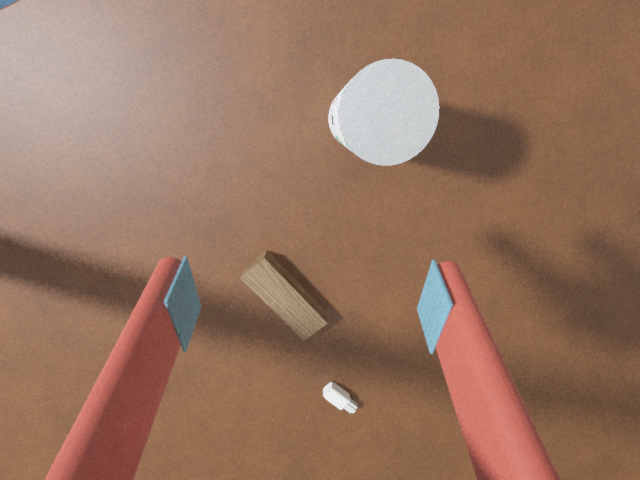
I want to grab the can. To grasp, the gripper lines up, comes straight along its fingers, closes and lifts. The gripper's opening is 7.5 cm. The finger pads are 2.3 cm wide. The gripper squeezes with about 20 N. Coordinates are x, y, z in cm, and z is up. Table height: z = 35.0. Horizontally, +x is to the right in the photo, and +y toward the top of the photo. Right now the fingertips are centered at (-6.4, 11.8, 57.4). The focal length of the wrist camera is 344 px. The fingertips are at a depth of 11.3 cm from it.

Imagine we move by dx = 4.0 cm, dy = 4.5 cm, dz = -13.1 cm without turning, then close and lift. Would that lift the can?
Yes.

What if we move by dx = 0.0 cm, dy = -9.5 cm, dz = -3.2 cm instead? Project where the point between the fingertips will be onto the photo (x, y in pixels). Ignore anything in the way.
(312, 427)

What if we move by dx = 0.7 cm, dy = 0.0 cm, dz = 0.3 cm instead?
(332, 287)

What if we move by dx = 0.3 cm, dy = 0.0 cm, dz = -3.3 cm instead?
(318, 249)

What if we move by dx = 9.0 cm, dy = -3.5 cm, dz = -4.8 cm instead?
(492, 303)
